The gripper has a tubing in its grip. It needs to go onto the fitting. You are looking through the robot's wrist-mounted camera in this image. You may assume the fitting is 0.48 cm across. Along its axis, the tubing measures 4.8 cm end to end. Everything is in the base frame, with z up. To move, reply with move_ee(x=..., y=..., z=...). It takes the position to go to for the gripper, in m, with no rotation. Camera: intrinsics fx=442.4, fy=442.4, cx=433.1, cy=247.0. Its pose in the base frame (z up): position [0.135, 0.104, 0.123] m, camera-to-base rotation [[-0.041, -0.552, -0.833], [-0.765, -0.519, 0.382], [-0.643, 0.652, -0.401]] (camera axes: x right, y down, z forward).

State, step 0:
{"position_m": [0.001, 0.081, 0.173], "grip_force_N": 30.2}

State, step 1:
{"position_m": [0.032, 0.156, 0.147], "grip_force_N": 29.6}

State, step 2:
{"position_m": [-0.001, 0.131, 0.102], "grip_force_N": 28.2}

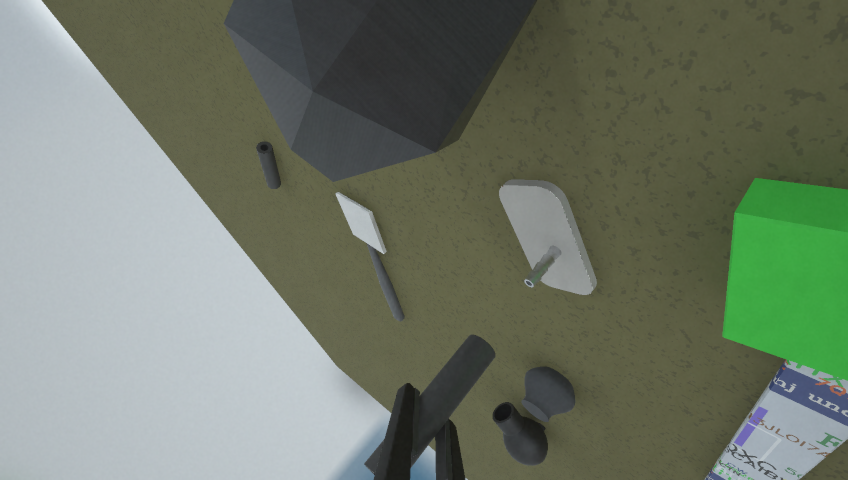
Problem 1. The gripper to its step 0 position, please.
move_ee(x=0.001, y=0.081, z=0.173)
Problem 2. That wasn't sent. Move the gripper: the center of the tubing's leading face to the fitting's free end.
move_ee(x=-0.003, y=0.132, z=0.073)
